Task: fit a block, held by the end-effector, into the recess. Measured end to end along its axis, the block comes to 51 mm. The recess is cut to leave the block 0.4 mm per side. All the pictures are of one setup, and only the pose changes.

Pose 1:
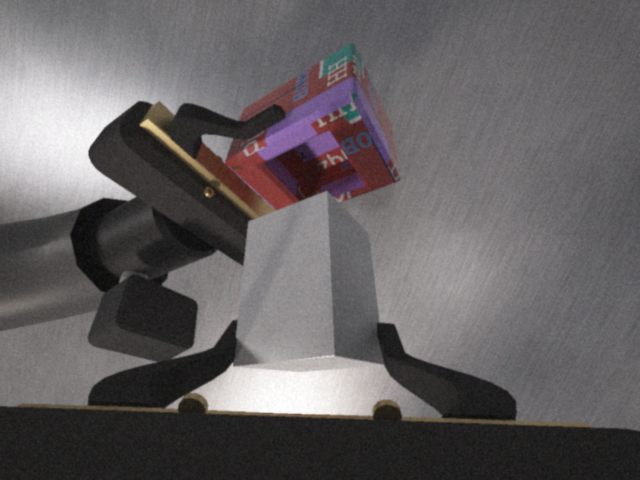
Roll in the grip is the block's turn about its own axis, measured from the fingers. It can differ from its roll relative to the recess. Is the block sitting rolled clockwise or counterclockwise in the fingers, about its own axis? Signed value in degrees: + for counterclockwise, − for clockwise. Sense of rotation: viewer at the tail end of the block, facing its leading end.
29
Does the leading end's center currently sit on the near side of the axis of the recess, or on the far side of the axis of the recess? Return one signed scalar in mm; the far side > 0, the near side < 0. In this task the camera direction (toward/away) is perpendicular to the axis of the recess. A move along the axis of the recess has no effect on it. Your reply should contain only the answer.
-3.4
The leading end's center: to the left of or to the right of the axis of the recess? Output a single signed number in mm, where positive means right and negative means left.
0.2
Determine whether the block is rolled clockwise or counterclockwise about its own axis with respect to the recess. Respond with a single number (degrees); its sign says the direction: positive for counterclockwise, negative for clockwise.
0
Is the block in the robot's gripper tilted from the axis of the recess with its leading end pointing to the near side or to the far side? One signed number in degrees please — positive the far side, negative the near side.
-6

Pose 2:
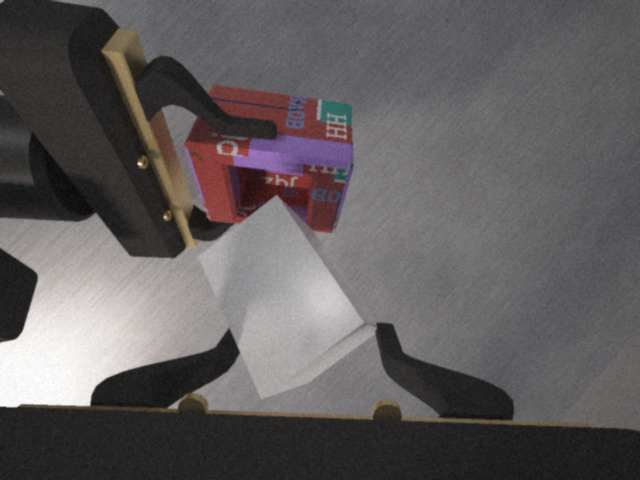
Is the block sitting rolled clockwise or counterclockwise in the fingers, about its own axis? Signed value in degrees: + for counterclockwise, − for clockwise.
19
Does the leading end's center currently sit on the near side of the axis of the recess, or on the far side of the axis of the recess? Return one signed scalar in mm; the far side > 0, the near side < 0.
-7.6
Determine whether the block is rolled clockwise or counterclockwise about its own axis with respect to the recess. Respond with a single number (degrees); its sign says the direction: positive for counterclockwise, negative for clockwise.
29

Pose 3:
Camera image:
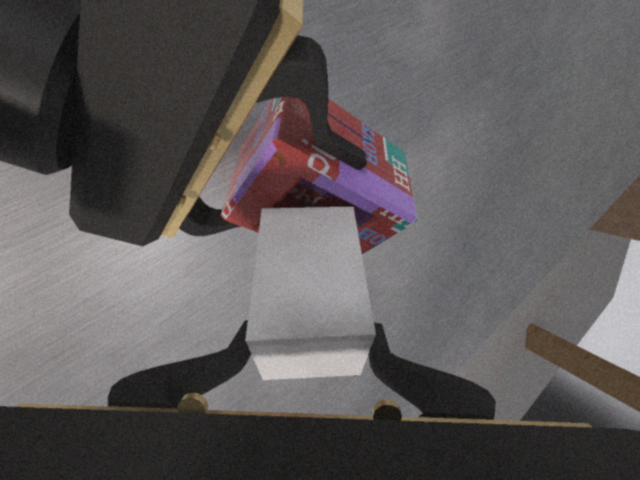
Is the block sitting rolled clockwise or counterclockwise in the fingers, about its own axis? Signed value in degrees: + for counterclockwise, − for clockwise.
-3
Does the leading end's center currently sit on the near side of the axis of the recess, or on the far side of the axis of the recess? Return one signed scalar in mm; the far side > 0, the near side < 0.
4.0
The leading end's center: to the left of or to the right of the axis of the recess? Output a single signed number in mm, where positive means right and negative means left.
-2.3
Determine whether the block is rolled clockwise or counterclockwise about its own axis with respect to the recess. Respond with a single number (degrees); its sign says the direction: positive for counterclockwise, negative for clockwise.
34
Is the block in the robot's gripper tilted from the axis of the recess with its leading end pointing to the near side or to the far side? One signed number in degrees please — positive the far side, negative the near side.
7

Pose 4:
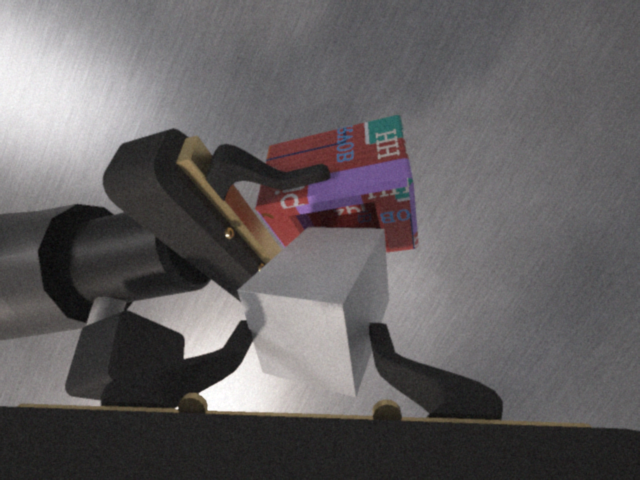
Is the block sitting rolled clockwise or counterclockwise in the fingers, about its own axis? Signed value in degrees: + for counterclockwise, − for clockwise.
8
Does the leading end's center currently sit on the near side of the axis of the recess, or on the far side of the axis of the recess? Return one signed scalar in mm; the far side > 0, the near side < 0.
1.1
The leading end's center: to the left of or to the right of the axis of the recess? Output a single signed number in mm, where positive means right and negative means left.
2.4
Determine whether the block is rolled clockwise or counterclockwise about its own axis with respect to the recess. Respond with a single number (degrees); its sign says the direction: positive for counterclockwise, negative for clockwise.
-2
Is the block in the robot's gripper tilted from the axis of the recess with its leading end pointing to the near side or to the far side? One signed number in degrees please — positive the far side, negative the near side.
30

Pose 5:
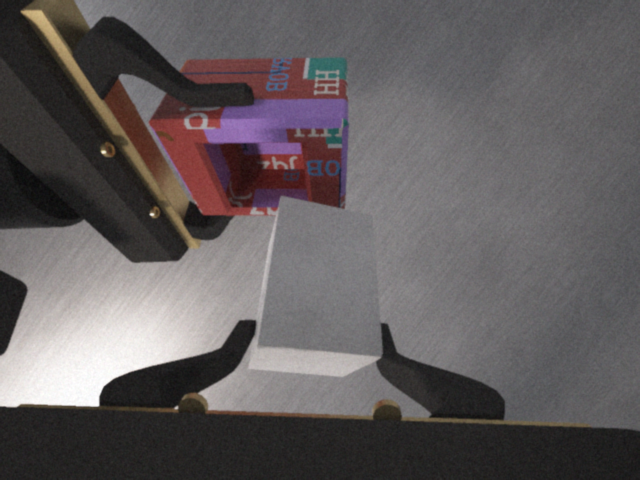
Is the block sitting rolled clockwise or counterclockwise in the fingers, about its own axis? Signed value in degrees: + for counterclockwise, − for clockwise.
-18
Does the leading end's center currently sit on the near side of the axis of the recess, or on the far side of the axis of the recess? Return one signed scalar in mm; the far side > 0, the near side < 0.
8.9
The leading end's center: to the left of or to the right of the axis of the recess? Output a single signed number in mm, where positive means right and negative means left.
24.5
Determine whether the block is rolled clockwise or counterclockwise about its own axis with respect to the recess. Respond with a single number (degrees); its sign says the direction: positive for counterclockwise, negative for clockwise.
-18
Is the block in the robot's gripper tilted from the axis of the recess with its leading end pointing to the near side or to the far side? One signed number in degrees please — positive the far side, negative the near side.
0

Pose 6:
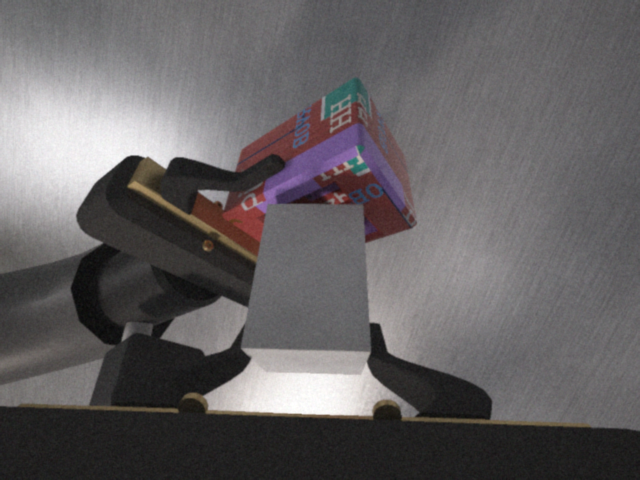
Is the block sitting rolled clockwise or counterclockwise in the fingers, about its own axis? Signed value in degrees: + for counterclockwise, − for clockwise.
0
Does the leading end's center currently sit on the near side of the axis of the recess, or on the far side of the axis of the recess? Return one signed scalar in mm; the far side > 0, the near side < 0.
-2.5
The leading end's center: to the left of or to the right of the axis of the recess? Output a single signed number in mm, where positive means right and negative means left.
-1.8
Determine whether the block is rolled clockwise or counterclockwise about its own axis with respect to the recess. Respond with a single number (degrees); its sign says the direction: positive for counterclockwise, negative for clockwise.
-33
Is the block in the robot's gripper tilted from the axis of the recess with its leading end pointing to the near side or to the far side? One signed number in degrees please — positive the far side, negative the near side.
0

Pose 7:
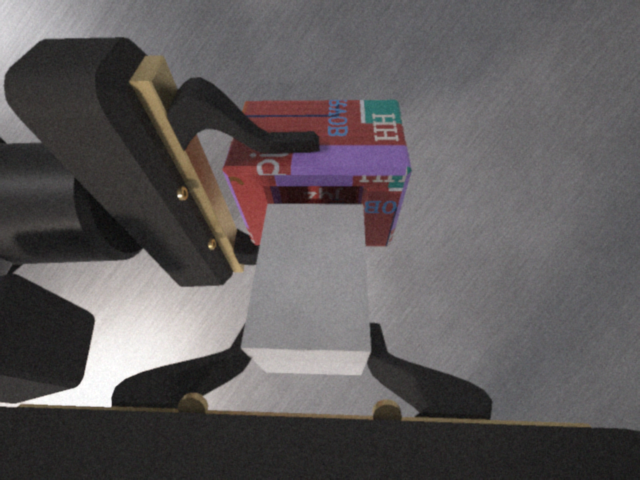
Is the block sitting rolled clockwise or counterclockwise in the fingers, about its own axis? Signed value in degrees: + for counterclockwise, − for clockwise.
0
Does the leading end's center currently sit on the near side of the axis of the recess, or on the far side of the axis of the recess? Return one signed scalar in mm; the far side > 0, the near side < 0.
0.0
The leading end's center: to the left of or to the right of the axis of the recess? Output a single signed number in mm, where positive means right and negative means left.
0.0
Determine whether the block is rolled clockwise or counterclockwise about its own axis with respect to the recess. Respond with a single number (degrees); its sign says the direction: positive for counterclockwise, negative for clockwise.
0
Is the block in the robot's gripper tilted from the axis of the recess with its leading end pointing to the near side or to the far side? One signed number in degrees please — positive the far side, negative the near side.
0

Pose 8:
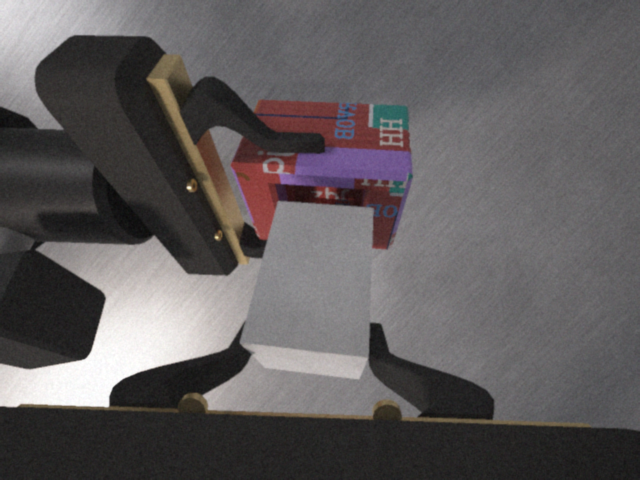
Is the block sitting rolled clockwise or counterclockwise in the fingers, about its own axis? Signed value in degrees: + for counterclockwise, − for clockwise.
0
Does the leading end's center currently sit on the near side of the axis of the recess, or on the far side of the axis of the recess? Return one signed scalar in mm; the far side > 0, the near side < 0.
-3.1
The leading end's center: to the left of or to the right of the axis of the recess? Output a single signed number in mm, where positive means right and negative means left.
3.3
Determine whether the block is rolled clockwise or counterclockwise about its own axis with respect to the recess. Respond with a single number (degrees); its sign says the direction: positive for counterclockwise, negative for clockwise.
0
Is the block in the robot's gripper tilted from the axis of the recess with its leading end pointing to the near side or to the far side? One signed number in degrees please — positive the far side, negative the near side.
0
